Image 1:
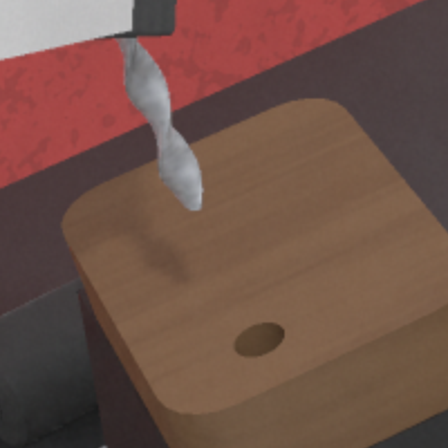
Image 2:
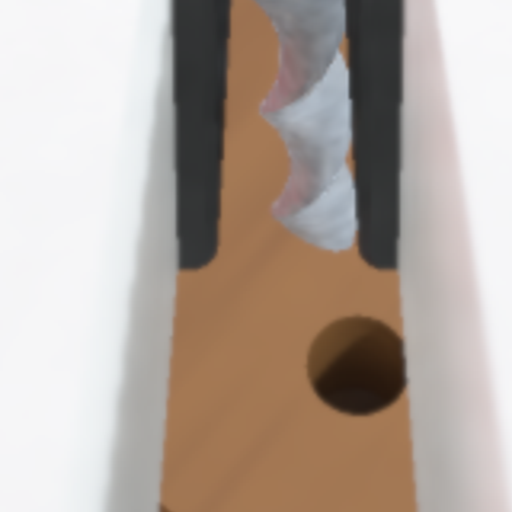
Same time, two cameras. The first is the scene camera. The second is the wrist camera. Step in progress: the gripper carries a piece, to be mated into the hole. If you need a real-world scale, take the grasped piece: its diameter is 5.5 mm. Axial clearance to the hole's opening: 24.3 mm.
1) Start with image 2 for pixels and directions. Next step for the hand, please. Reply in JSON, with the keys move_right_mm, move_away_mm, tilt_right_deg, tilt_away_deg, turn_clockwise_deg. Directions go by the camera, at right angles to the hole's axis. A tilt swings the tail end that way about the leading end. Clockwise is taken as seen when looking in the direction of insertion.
{"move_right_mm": 3.4, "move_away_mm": 0.1, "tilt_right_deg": 2, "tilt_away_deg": 0, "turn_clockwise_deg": 0}
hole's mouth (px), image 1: (259, 339)
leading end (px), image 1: (191, 202)
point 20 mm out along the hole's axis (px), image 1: (220, 229)
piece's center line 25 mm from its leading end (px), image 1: (132, 53)
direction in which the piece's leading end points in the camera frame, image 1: [0.26, 0.83, 0.50]
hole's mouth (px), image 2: (358, 365)
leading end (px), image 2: (314, 225)
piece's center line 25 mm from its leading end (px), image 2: (301, 32)
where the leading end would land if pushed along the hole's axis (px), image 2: (311, 363)
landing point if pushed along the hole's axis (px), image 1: (239, 336)
